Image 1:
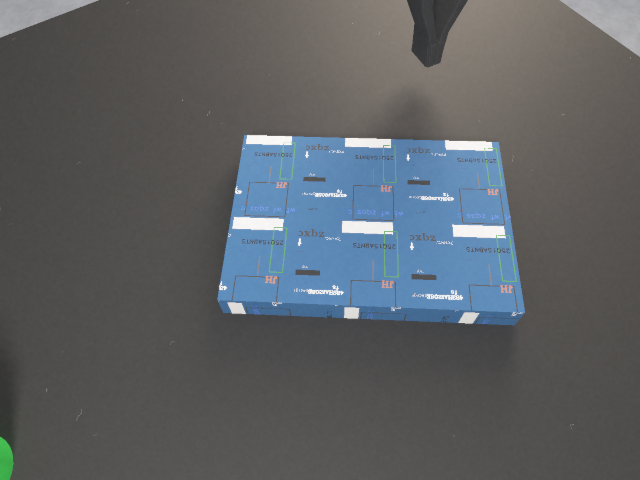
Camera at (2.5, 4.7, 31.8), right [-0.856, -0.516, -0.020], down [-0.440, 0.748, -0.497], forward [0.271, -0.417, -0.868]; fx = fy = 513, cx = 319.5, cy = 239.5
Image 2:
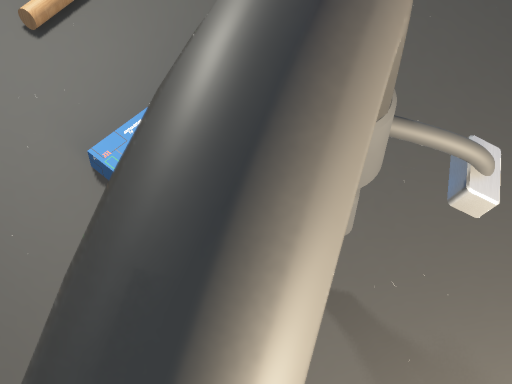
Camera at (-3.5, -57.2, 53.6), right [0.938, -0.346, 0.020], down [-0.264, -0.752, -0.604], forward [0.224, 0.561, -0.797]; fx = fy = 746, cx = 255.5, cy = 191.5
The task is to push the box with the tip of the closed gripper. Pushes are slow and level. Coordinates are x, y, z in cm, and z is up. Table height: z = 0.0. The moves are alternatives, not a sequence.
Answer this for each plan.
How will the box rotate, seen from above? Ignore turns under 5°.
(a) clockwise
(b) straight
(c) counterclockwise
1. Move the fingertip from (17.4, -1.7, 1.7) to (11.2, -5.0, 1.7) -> c
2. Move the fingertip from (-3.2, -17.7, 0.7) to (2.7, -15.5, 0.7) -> b
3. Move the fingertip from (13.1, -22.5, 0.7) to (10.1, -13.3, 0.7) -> b
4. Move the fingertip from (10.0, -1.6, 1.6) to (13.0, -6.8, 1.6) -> a
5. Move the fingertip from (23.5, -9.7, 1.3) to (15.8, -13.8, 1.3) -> a
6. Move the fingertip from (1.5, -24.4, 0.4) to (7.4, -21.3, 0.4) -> c
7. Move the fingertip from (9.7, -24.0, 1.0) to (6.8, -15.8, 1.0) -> a
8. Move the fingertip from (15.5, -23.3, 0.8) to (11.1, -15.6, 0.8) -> b
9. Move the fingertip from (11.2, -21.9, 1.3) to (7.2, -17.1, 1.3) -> a
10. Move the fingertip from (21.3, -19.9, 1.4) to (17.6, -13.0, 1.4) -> c
